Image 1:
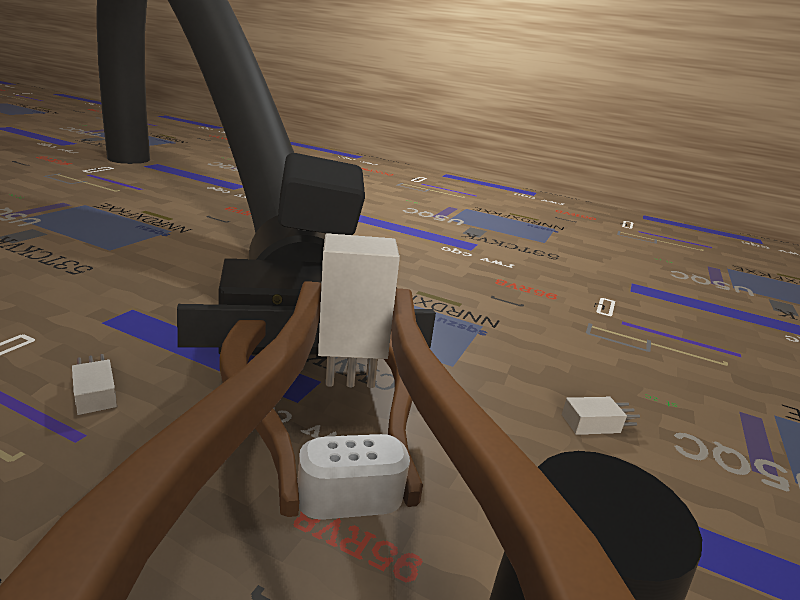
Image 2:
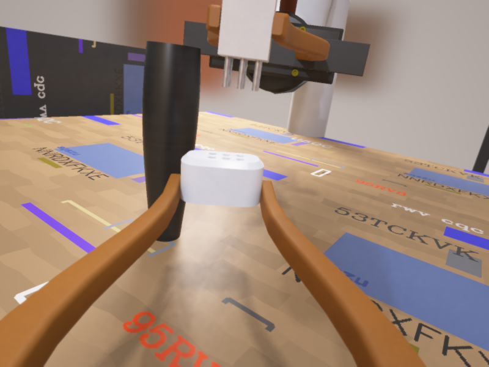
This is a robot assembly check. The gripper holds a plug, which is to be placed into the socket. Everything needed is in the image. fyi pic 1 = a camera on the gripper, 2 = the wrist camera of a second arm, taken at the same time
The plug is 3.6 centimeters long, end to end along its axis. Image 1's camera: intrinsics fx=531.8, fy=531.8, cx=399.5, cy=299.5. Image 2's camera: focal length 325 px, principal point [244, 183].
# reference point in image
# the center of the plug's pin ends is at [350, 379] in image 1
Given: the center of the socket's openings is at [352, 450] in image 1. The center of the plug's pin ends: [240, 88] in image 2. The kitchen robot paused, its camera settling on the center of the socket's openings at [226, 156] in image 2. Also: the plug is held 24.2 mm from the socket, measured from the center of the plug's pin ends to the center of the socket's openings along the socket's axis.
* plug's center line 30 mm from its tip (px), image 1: [359, 269]
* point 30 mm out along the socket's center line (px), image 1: [364, 355]
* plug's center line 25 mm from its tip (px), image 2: [250, 8]
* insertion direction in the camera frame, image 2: [-0.09, 0.94, 0.34]
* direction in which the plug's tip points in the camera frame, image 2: [-0.13, 0.94, 0.32]
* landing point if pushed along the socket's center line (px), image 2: [235, 156]
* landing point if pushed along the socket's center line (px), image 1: [341, 454]

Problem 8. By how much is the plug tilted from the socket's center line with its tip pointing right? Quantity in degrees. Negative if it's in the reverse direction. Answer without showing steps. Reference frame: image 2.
-2

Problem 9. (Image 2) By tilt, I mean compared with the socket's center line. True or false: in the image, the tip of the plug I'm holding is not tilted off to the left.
False

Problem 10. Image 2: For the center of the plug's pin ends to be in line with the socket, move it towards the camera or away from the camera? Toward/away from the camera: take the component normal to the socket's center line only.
towards

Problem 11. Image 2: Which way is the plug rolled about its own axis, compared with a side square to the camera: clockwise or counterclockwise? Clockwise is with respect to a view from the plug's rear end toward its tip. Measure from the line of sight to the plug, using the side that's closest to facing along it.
clockwise

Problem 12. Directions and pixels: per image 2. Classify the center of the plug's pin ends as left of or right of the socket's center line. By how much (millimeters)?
right, 3 mm

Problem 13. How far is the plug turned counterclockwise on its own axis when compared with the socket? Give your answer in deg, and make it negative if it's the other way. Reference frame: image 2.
-9

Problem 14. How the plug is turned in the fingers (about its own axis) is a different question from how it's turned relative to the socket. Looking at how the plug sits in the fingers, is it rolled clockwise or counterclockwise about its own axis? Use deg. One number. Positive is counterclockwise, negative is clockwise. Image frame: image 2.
3

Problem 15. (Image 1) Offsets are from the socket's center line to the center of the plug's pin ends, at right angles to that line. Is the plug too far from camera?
No

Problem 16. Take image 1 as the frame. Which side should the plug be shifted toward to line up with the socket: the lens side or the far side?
the far side
